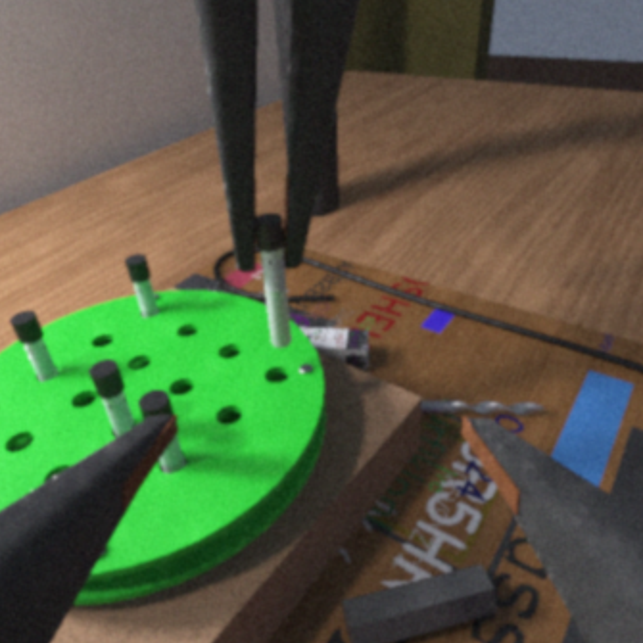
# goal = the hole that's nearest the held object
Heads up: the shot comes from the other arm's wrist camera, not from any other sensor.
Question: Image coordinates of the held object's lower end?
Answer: (282,342)
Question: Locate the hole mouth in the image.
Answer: (276,374)
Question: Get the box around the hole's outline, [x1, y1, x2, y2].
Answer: [264, 366, 289, 383]
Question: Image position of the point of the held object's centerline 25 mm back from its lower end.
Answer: (276,296)
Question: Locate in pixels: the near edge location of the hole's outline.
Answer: (277,383)
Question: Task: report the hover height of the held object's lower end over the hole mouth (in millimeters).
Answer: 18.5
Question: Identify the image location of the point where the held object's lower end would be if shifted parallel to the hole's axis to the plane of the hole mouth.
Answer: (285,373)
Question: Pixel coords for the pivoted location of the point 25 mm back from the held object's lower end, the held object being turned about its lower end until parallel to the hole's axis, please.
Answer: (276,296)
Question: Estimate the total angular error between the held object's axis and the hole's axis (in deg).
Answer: 0
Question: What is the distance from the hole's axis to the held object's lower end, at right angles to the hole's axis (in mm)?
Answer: 4.2
